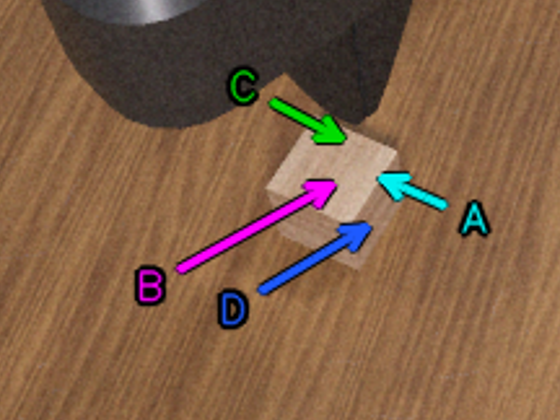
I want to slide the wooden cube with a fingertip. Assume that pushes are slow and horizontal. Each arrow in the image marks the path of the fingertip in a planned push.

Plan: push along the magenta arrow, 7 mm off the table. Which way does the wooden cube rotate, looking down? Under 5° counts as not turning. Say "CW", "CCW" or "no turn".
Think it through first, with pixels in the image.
The push goes from (180, 268) to (330, 185).
In the image, it goes mostly right.
The center of mass is at (337, 193). Projected to the push's height, it's at (340, 207).
The push's line passes above the center of mass.
Pushing right, above the center of mass, turns it clockwise.
Answer: CW
